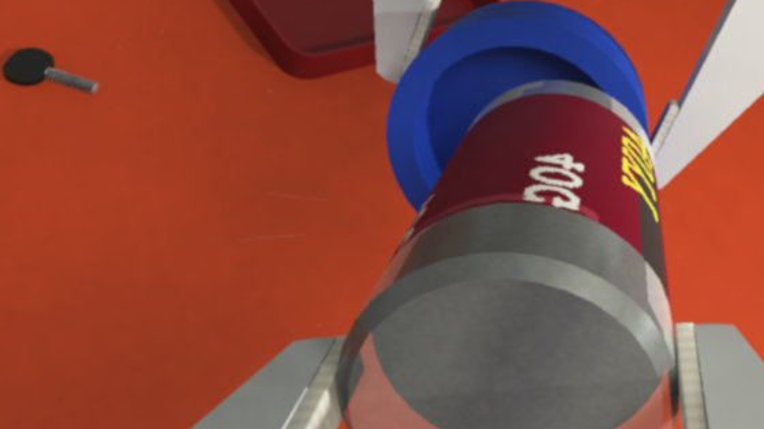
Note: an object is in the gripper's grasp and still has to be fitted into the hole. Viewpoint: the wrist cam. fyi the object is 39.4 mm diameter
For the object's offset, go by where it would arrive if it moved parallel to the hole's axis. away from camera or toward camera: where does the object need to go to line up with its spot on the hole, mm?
away from camera, 3.8 mm
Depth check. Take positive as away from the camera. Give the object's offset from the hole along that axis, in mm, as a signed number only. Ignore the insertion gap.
-3.8
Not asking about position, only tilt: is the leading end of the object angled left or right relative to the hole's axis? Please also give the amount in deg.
0°
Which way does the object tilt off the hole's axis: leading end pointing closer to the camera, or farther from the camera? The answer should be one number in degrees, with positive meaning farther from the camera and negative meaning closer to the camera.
0
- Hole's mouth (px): (518, 148)
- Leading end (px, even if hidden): (558, 170)
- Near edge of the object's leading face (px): (583, 91)
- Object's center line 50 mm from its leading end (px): (529, 308)
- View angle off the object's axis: 23°
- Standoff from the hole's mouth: 14.6 mm
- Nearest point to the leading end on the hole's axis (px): (509, 173)
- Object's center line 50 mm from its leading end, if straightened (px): (529, 308)
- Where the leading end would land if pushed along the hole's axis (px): (564, 145)
